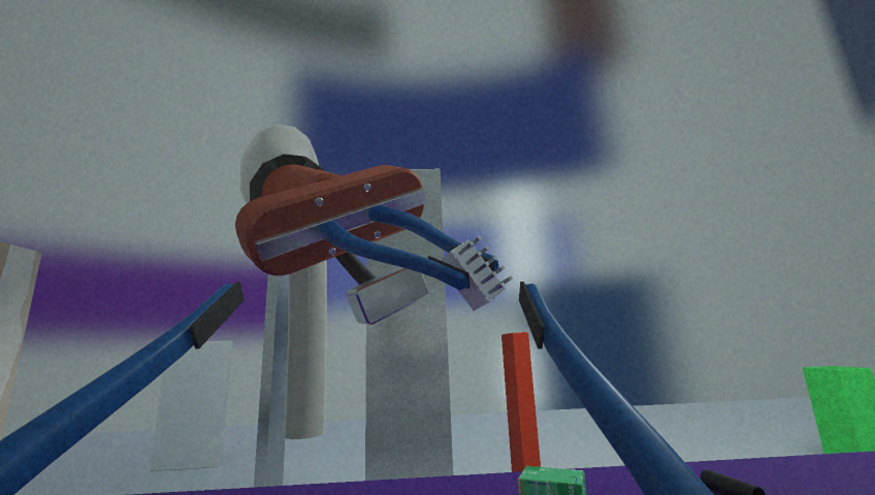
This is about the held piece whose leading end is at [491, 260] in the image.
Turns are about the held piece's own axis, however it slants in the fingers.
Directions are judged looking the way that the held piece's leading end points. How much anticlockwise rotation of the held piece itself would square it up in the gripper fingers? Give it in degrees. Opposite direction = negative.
8.0

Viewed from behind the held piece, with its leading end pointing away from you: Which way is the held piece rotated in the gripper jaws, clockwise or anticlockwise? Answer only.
clockwise

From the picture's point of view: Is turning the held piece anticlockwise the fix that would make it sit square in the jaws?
no
